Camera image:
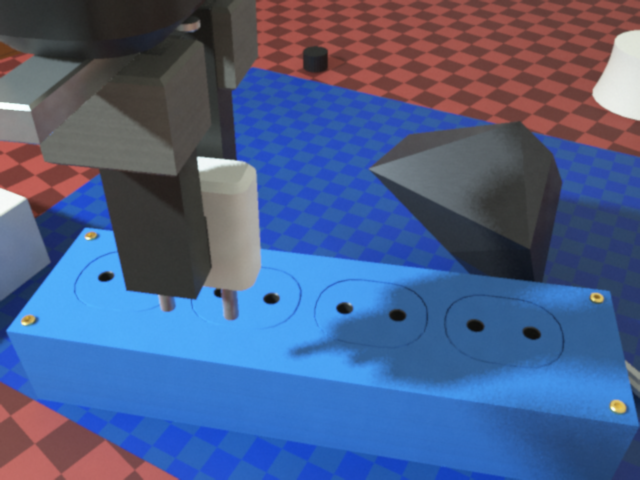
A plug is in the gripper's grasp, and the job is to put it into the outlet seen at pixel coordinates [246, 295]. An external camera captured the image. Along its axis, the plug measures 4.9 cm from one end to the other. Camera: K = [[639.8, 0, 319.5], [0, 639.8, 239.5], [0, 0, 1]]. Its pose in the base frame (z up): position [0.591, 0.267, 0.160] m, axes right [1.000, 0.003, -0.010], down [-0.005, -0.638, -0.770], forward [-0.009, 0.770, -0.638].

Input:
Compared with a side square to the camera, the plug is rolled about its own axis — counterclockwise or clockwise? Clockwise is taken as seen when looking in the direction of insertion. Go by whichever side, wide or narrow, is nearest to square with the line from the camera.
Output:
clockwise
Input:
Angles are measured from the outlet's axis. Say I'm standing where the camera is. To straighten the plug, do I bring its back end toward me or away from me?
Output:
Toward
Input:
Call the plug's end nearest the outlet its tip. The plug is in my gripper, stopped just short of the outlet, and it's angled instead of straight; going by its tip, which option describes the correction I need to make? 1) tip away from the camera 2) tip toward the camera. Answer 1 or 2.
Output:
1
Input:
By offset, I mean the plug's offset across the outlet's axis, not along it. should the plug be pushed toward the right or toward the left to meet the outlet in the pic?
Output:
toward the right
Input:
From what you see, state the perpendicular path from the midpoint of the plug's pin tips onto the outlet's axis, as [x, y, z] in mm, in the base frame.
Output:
[7.3, 39.4, 0.0]
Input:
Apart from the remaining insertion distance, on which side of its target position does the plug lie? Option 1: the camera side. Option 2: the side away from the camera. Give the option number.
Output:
1
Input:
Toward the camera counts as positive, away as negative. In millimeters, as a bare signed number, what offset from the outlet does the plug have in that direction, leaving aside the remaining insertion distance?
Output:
37
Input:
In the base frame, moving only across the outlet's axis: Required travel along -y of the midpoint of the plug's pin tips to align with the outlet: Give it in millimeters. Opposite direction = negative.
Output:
-39
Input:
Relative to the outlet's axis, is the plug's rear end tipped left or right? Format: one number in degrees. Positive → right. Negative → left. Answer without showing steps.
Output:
2
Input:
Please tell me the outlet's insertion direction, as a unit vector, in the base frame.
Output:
[0.00, 0.00, -1.00]
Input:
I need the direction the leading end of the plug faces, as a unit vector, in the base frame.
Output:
[-0.02, -0.05, -1.00]
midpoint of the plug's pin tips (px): (199, 312)
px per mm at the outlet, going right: 2.7
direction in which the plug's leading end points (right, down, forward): [-0.01, 0.80, 0.60]
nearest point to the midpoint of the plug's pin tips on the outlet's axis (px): (238, 227)
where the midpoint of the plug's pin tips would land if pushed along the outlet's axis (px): (212, 381)
